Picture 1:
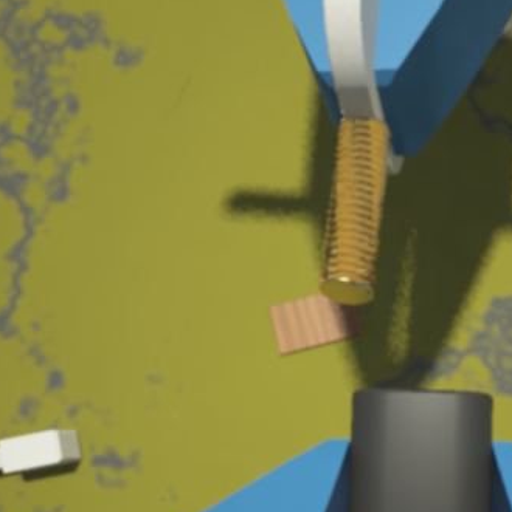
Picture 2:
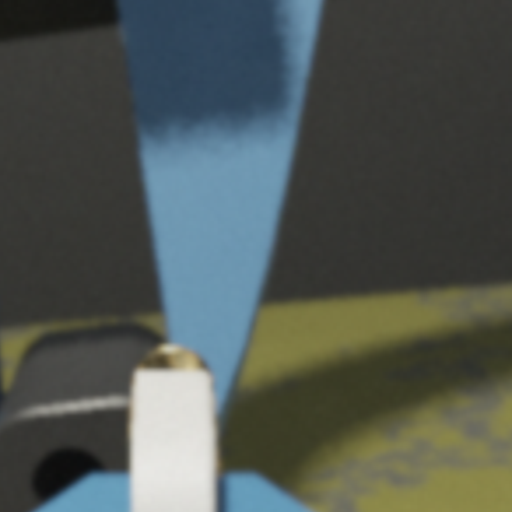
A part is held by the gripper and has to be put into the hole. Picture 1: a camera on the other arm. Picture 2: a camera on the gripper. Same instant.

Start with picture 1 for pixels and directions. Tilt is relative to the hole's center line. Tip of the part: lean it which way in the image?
Right
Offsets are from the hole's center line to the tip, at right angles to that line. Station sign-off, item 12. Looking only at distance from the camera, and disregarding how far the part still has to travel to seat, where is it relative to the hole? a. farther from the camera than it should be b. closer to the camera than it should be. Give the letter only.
b
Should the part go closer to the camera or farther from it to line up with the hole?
Farther
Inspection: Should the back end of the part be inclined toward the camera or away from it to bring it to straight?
The back end should be inclined 9° toward the camera.
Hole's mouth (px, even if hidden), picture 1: [434, 394]
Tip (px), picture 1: [345, 293]
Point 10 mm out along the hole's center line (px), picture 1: [435, 335]
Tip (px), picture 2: [173, 381]
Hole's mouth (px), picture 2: [70, 483]
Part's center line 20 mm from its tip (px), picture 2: [173, 479]
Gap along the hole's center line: 12.9 mm
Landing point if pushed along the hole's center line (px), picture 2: [169, 351]
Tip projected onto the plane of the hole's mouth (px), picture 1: [342, 383]
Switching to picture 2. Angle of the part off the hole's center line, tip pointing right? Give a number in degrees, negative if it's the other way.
+1
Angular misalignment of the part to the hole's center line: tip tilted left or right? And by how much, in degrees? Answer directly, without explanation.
Right, 1°
